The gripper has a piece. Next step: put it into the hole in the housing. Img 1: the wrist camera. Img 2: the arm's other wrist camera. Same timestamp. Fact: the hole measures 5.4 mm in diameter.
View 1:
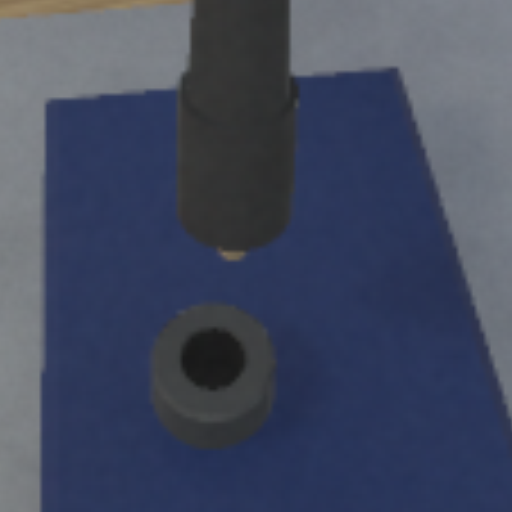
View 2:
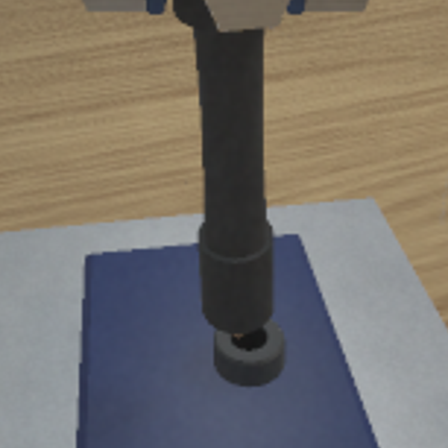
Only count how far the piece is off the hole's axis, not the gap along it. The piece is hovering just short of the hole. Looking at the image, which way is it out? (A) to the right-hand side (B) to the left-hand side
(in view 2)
B
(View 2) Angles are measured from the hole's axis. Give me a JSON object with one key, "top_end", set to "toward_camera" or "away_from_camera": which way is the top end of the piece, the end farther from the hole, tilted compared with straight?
{"top_end": "toward_camera"}
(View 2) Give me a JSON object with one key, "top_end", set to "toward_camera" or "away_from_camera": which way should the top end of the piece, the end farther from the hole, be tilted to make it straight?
{"top_end": "away_from_camera"}
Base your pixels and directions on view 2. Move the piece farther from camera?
Yes
